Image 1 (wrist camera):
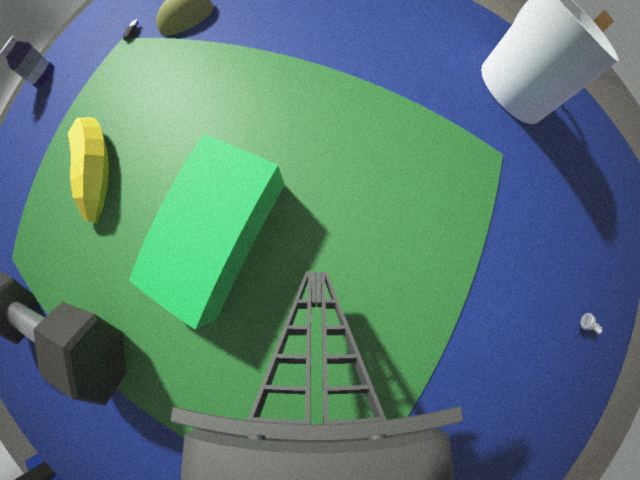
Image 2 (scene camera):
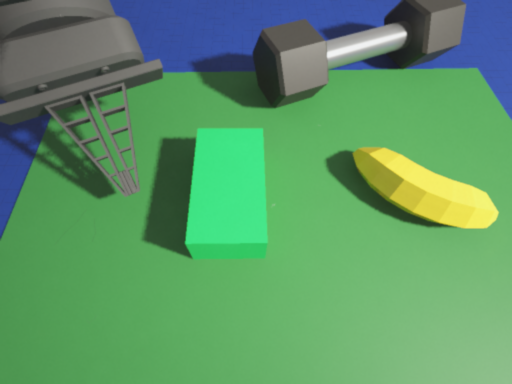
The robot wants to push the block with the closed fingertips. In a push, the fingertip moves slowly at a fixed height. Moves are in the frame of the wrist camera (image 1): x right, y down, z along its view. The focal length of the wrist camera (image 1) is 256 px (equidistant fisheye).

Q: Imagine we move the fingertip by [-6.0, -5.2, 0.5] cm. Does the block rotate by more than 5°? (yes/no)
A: yes

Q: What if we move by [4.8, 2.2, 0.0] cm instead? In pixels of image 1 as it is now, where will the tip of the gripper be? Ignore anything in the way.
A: [412, 314]

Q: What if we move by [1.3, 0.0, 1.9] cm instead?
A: [341, 269]

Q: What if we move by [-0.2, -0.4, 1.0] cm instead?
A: [313, 263]

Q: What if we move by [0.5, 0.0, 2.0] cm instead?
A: [325, 269]

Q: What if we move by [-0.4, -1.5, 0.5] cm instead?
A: [308, 243]
